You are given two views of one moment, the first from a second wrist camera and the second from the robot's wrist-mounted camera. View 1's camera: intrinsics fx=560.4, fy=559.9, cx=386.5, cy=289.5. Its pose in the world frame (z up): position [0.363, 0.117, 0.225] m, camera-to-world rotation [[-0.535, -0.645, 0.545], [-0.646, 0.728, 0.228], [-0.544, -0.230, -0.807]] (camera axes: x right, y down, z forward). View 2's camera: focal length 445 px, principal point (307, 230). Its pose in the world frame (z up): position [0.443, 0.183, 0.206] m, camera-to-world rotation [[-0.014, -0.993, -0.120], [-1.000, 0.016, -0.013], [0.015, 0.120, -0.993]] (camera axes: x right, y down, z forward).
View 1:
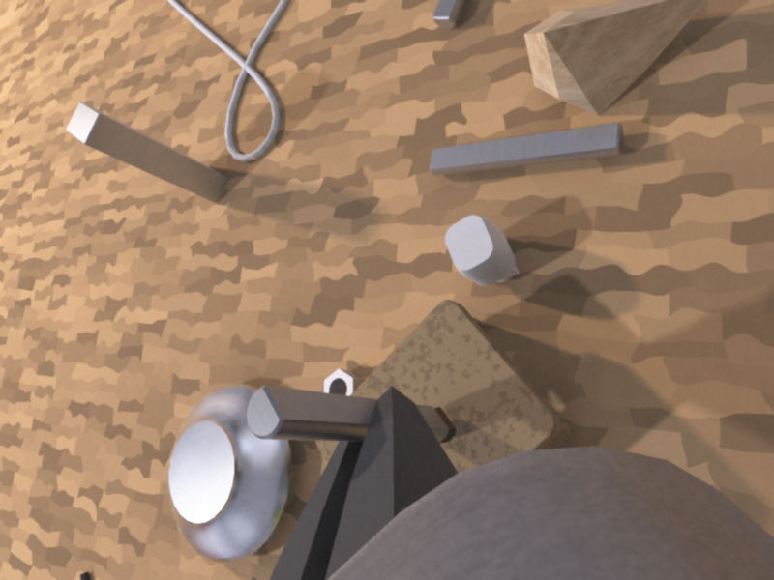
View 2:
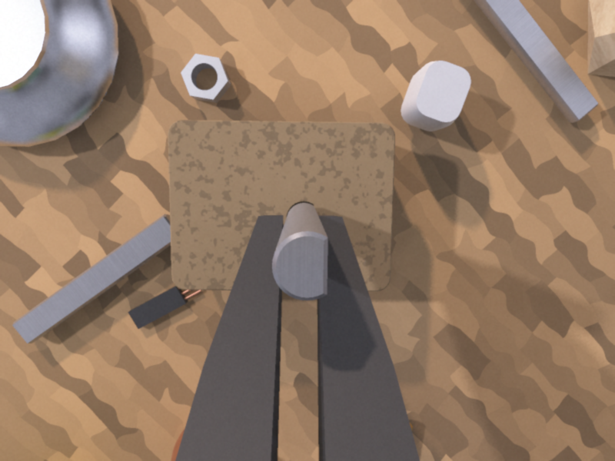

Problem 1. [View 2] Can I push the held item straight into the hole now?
Yes. It's lined up and straight, so slide it straight in.
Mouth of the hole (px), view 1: (441, 424)
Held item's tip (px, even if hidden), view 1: (434, 424)
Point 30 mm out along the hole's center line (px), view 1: (394, 421)
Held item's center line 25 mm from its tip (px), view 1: (395, 421)
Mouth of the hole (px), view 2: (303, 218)
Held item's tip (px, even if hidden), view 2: (303, 219)
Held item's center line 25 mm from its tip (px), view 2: (304, 228)
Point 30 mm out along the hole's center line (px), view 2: (304, 228)
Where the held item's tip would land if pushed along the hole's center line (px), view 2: (303, 218)
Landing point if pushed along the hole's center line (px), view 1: (441, 424)
